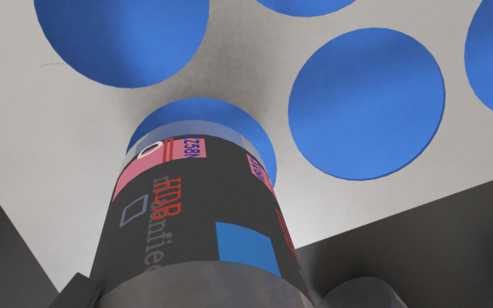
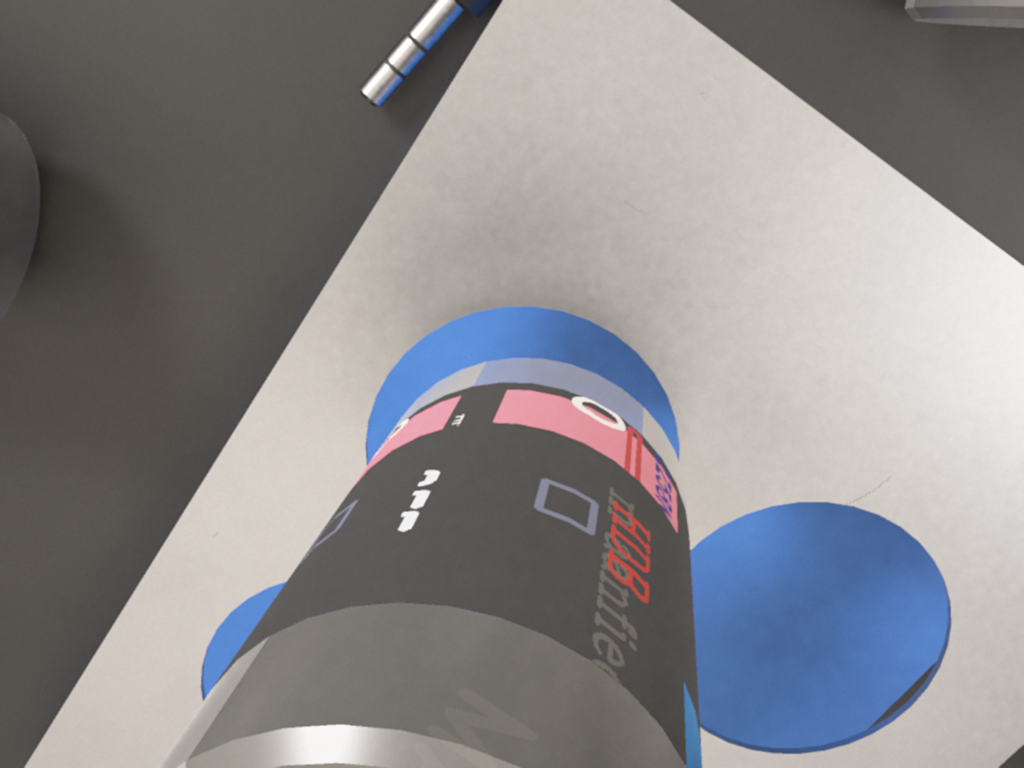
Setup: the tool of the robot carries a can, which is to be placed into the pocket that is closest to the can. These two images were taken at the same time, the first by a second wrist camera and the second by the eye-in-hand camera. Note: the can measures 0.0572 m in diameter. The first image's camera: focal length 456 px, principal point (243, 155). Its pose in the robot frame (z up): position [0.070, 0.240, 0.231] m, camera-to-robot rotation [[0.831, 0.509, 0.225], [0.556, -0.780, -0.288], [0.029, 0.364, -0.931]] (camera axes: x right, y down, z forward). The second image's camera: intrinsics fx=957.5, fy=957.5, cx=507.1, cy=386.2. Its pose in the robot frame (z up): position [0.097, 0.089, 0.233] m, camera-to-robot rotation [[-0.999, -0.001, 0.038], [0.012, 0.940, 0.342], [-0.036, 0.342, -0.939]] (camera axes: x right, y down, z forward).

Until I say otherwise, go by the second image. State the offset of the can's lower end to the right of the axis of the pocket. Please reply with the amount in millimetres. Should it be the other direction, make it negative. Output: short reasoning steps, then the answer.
Leading end at (531, 500), pocket at (521, 458)
Gap along the axis ≈ 18.8 mm
Pushed straight in, it lands at (532, 458)
Its miss has a component of 10.7 px to the right
Scale that way ≈ 4.88 px/mm
Offset = 10.7 / 4.88 = 2.2 mm
Answer: 2.2
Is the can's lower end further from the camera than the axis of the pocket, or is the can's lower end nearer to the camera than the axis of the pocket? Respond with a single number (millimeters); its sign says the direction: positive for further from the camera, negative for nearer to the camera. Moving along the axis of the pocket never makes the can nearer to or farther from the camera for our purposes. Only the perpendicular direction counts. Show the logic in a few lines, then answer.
The second image: leading end at (531, 500), pocket at (521, 458)
The first image: leading end at (193, 187), pocket at (201, 171)
Let g be the gap along the axis, d the offset away from the second image's camera, and s the offset to the right in the second image
s ≈ 2.2 mm
In the second image it looks 7.7 mm out along the axis: 0.41 g + 0.91 d - 0.01 s = 7.7
In the first image it looks 6.6 mm out along the axis: 0.4 g - 0.82 d - 0.41 s = 6.6
Solving: g = 18.8 mm, d = 0.0 mm
Answer: 0.0
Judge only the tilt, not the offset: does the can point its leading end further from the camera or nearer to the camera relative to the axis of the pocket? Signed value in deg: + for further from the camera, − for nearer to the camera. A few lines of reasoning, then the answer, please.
If it were straight, the can would be seen about 27° from end-on
It's seen about 27° from end-on
Its tail end leans 27 - 27 = 0°
Answer: 0
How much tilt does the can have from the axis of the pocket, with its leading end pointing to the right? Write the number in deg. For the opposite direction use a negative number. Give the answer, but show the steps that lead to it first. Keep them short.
Leading end at (531, 500)
50 mm back along its center line: (484, 661)
If it were straight, that would be at (526, 665)
The difference has a component of 41.5 px to the left
At about 7.27 px/mm, that's 41.5 / 7.27 = 5.7 mm
Its tail end leans asin(5.7 / 50) = 7° that way, so its leading end points to the right
Answer: 7
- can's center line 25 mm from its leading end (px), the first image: (195, 224)
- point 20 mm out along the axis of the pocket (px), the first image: (198, 192)
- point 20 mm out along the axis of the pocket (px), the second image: (519, 502)
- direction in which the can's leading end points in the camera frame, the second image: [0.15, -0.33, 0.93]
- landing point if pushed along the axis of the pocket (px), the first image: (196, 168)
